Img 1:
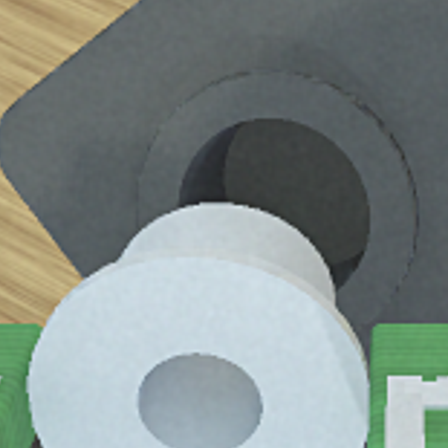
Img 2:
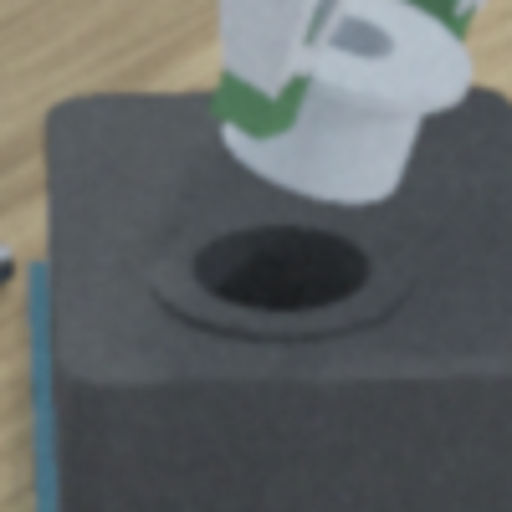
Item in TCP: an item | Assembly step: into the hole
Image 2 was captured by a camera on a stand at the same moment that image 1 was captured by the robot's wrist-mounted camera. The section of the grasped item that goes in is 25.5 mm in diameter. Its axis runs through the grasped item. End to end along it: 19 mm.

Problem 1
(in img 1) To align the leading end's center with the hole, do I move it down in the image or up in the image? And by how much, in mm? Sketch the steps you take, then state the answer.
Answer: Leading end at (224, 301), hole at (272, 215)
Gap along the axis ≈ 20.1 mm
Pushed straight in, it lands at (270, 253)
Its miss has a component of 37.7 px down in the image
Scale that way ≈ 7.44 px/mm
Offset = 37.7 / 7.44 = 5.1 mm
Answer: Up, 5.1 mm
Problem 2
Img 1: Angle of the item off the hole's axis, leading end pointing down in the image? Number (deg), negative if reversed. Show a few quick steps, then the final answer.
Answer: Leading end at (224, 301)
10 mm back along its center line: (212, 352)
If it were straight, that would be at (196, 331)
The difference has a component of 22.0 px down in the image
At about 8.93 px/mm, that's 22.0 / 8.93 = 2.5 mm
Its back end leans asin(2.5 / 10) = 14° that way, so its leading end points up in the image
Answer: -14
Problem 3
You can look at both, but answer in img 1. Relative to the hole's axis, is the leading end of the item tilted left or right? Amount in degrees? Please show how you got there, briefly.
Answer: Leading end at (224, 301)
10 mm back along its center line: (212, 352)
If it were straight, that would be at (196, 331)
The difference has a component of 14.2 px right
At about 9.02 px/mm, that's 14.2 / 9.02 = 1.6 mm
Its back end leans asin(1.6 / 10) = 9° that way, so its leading end points left
Answer: Left, 9 deg
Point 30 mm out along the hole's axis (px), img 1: (199, 285)
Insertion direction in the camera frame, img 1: [0.16, -0.17, 0.97]
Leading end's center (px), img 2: (310, 152)
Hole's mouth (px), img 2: (281, 267)
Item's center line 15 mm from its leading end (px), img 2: (343, 60)
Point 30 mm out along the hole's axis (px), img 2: (282, 79)
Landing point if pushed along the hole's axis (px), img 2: (309, 278)
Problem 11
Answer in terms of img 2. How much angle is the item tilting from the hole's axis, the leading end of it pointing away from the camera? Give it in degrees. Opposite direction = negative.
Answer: 0
